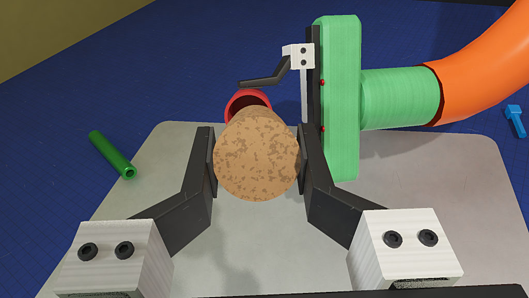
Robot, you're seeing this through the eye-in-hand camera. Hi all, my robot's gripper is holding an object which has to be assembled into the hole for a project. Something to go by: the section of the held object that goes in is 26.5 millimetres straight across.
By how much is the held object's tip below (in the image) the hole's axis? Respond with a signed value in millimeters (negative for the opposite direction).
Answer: -3.1
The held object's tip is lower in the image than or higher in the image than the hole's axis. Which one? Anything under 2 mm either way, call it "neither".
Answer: higher
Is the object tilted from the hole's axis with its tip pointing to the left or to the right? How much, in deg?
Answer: 0 degrees
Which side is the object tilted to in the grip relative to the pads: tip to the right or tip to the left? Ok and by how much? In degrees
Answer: 0 degrees
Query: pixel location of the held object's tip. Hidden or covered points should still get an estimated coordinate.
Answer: x=256, y=131
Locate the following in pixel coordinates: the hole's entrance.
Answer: x=248, y=116
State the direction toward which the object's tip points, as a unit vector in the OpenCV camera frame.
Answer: [-0.03, -0.26, 0.97]
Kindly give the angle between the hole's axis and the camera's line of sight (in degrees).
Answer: 9
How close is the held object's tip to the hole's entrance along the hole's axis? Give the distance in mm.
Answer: Unclear when looking along the axis: about 59 to 81 mm. A look from the side would help.
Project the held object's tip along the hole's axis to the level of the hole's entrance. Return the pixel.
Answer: x=255, y=111
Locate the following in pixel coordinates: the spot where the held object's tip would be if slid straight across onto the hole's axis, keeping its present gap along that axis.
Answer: x=246, y=137
